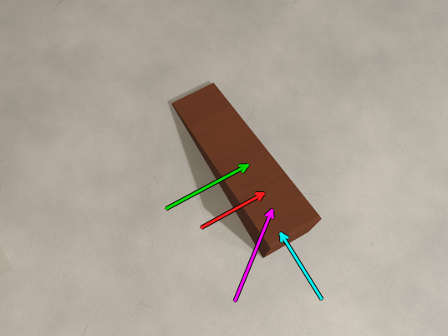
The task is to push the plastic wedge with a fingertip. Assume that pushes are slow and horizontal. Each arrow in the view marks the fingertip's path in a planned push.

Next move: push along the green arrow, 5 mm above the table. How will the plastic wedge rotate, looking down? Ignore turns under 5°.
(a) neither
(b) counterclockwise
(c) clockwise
c
